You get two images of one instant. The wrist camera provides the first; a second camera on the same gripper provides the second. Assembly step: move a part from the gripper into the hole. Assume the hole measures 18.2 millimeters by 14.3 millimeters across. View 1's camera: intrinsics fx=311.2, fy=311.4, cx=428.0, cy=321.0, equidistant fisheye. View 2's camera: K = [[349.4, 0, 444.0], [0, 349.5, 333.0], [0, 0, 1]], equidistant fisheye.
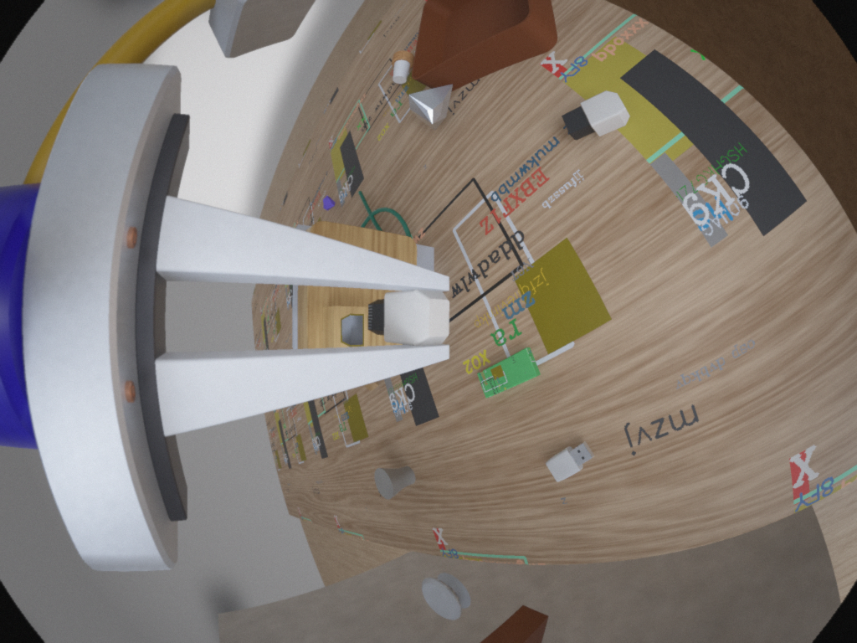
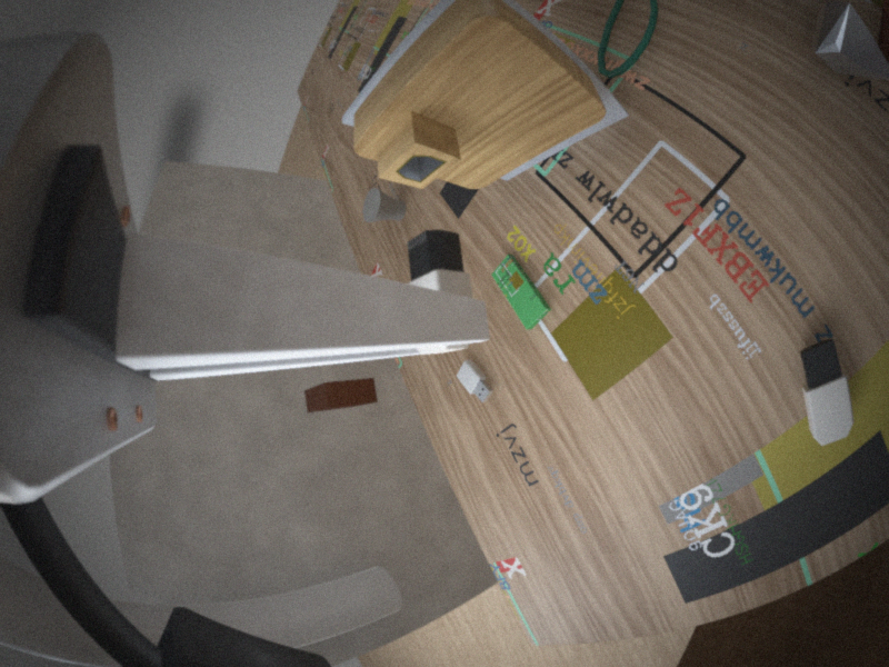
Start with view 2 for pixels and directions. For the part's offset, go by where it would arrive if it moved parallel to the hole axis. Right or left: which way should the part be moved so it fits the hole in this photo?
left
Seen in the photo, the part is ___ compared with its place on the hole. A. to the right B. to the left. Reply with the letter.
A
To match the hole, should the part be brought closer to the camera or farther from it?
Farther
